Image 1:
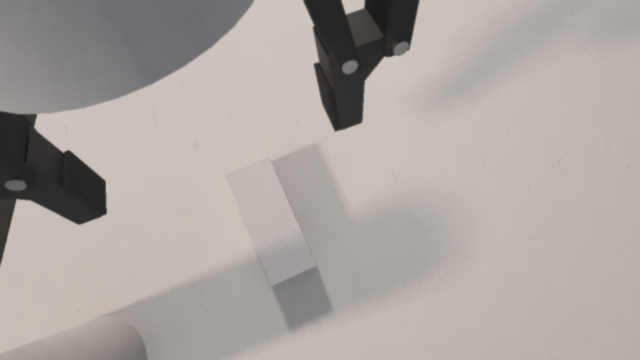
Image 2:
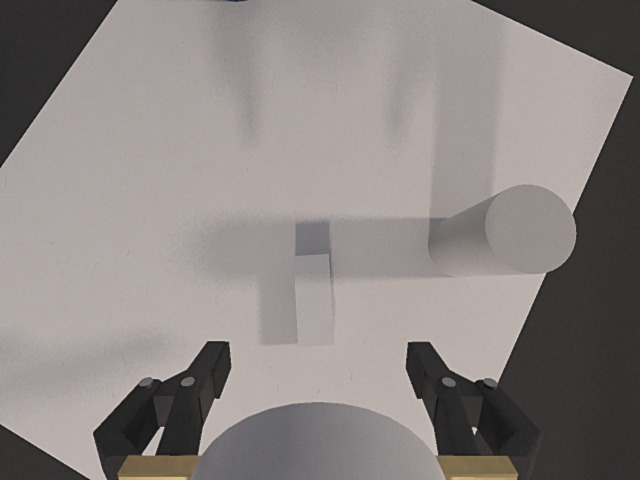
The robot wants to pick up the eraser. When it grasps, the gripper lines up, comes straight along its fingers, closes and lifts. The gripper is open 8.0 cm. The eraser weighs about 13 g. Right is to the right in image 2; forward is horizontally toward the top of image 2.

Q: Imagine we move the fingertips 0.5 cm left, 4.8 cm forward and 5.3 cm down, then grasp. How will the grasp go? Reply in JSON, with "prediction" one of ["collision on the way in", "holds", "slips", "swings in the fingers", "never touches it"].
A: {"prediction": "never touches it"}

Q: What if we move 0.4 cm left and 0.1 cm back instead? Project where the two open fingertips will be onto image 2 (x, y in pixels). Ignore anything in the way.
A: [222, 356] and [398, 357]

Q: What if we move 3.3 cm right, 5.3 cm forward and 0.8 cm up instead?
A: [304, 237] and [480, 238]
